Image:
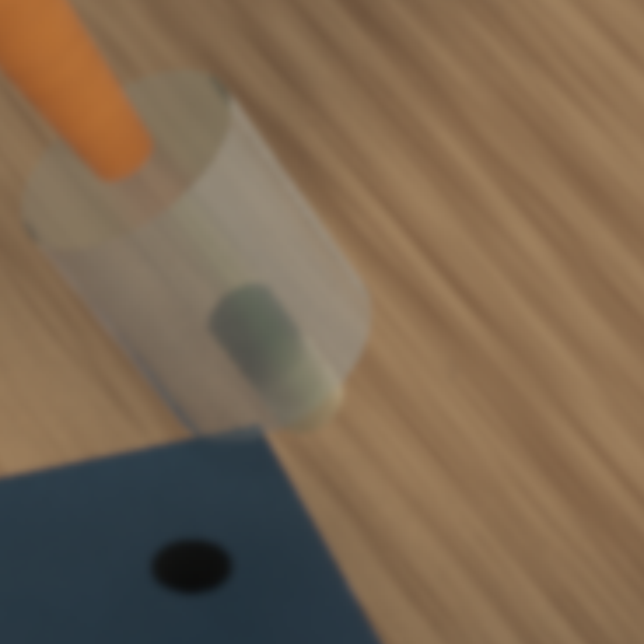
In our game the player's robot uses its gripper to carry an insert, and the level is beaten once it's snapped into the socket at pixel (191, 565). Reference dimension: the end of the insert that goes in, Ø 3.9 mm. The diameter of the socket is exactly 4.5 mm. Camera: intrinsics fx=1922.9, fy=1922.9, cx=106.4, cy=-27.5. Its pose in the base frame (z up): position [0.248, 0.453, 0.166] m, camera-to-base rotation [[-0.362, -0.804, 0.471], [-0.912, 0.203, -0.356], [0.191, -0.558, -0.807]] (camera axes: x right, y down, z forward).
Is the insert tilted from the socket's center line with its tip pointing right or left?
Right

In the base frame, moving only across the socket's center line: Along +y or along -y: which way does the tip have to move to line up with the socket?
+y

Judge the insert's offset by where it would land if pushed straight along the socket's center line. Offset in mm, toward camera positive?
-5.2 mm

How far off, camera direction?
5.2 mm too far from the camera.

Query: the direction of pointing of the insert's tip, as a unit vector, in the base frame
[-0.56, -0.49, -0.67]

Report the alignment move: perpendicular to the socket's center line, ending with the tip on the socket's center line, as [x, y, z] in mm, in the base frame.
[-1.3, 8.3, 0.9]

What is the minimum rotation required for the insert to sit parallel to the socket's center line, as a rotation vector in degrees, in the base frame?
[24, -4, -17]

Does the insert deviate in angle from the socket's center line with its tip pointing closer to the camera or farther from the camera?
Farther
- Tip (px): (311, 405)
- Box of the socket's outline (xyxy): [150, 538, 233, 594]
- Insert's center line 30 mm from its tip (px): (14, 11)
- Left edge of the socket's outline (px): (150, 566)
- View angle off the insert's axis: 50°
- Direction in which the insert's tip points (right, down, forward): [0.52, 0.73, 0.45]
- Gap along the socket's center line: 6.6 mm
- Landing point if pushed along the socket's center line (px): (312, 502)
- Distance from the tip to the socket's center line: 8.5 mm
